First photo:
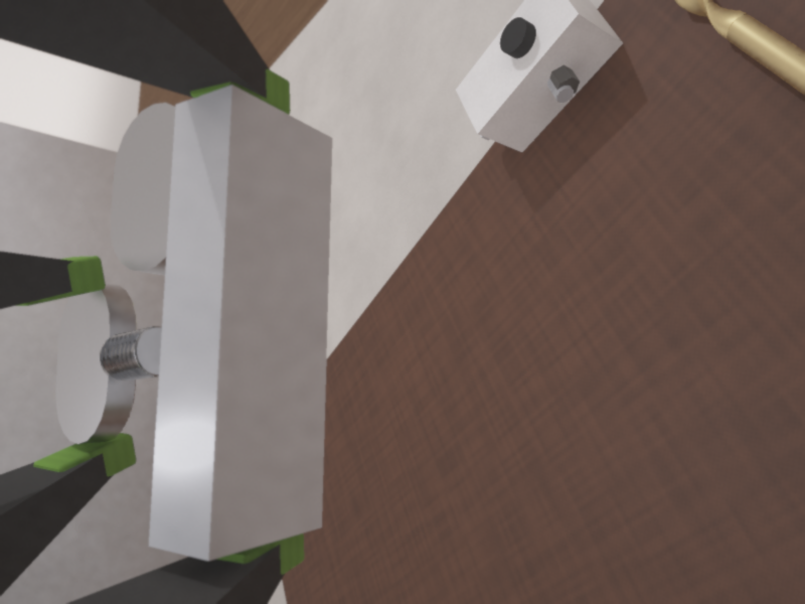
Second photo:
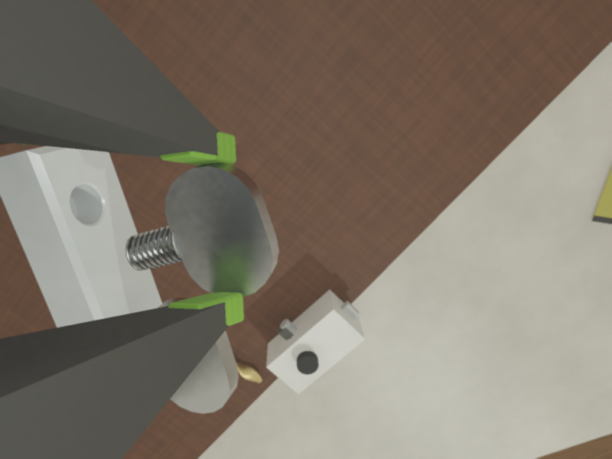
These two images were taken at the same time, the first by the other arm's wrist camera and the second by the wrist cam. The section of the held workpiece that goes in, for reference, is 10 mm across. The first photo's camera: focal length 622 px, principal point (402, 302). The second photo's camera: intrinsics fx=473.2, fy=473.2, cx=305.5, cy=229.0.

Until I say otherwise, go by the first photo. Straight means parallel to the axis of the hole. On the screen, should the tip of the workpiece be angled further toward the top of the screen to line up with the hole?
No
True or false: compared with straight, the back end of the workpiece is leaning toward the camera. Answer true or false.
false
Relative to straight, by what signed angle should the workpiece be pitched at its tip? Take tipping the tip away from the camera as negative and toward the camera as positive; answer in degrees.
-7°
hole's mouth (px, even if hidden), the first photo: (200, 434)
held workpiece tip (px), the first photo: (159, 350)
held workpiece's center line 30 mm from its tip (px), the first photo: (87, 363)
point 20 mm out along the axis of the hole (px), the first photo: (132, 428)
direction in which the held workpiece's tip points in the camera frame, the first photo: [0.77, -0.14, -0.62]
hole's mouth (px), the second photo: (88, 204)
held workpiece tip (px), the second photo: (136, 253)
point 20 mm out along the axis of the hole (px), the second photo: (147, 192)
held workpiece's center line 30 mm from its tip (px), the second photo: (237, 227)
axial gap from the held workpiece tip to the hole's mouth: 11 mm
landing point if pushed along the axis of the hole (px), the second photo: (104, 257)
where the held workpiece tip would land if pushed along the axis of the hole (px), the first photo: (198, 350)
